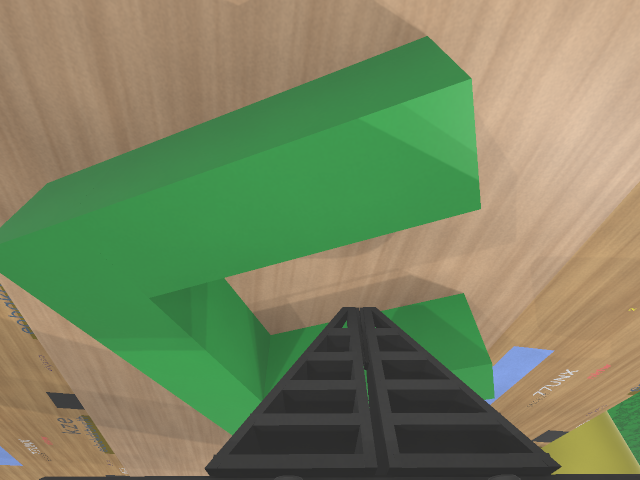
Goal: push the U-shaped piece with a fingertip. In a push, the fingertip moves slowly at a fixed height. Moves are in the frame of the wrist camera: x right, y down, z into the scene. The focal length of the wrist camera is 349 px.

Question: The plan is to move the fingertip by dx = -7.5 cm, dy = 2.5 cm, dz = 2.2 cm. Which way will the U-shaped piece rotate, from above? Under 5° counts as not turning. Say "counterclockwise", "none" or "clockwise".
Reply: none
